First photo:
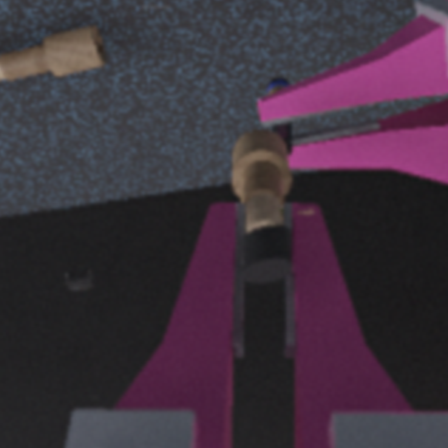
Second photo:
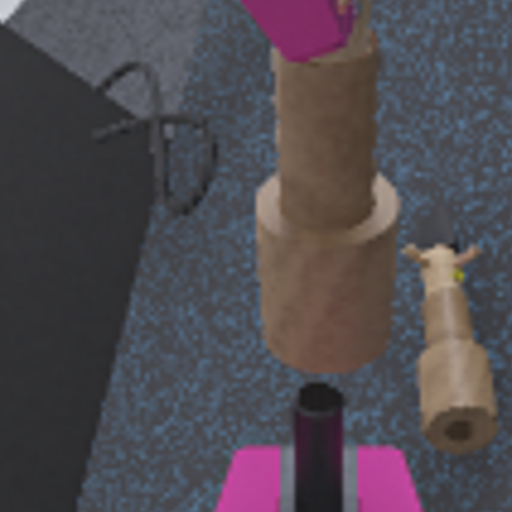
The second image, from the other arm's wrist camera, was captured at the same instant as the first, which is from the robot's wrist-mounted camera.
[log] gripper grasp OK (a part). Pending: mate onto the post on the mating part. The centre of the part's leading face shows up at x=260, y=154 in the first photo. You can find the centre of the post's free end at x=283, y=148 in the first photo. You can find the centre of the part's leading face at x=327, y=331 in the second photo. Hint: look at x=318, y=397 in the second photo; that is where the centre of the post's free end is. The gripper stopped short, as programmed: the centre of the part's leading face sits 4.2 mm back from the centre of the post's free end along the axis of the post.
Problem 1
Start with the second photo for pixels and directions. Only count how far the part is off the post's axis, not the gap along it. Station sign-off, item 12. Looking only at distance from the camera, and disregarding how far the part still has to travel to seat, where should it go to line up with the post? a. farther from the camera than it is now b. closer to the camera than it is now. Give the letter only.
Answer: b
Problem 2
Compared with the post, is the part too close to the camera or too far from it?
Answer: Too far
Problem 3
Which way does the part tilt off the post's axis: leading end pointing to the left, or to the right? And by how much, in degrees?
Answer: 0°
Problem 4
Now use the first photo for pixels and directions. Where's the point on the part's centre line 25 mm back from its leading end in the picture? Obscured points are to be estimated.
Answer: x=262, y=191
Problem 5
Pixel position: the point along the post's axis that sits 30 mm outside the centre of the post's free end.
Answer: x=286, y=192
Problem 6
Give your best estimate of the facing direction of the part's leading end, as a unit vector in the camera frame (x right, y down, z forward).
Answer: [-0.02, -0.42, 0.91]
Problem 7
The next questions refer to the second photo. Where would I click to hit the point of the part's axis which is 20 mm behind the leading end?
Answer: x=326, y=179
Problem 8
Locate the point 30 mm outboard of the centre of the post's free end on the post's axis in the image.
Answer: x=316, y=160
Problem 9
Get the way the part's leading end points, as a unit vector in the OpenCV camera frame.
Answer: [0.01, 0.66, 0.75]
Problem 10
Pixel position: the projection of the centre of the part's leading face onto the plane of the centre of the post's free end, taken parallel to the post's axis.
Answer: x=327, y=359
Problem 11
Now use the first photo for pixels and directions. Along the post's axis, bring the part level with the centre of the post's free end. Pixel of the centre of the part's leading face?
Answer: x=260, y=149
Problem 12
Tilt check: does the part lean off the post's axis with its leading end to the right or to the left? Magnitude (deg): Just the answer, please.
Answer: Left, 2°
